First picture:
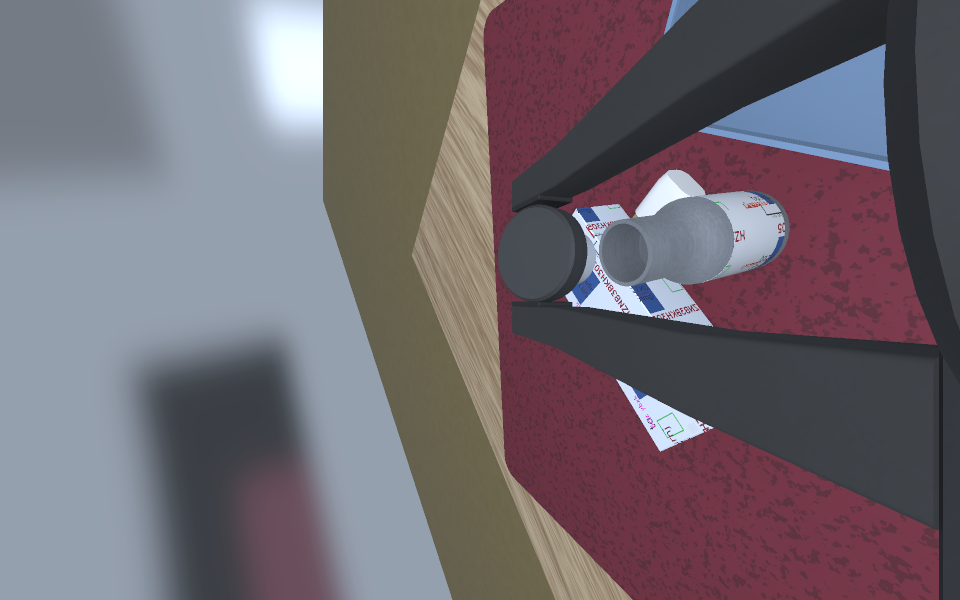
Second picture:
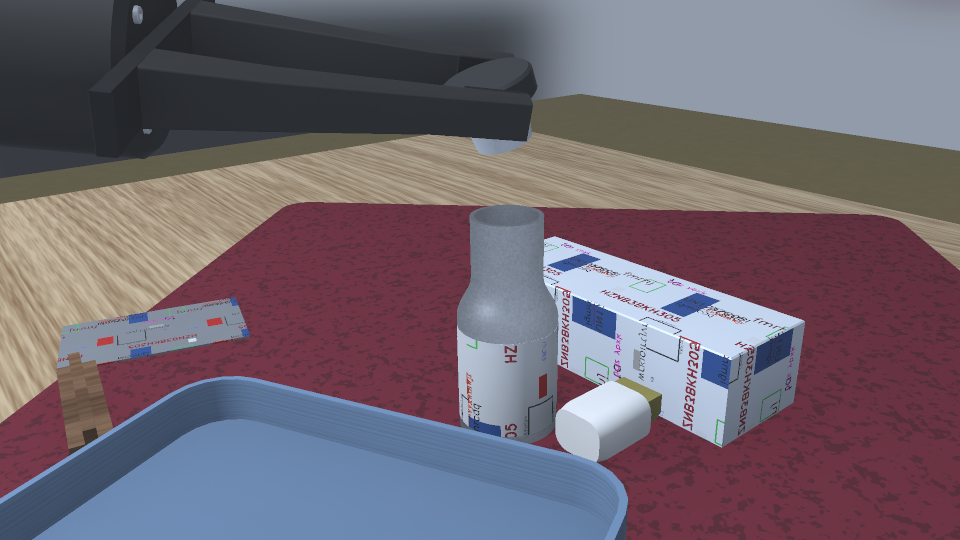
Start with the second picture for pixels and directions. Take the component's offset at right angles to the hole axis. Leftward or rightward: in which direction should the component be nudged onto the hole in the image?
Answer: Rightward
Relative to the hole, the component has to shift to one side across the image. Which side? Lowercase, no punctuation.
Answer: right
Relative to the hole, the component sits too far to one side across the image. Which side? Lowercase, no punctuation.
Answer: left
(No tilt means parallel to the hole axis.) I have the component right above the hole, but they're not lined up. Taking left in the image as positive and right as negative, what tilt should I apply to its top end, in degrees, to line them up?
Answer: -16°
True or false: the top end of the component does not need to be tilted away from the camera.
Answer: False
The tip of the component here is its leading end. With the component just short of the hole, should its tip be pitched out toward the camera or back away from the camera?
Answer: Out toward the camera
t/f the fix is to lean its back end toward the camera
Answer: false
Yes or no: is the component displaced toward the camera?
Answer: Yes
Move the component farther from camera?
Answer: Yes
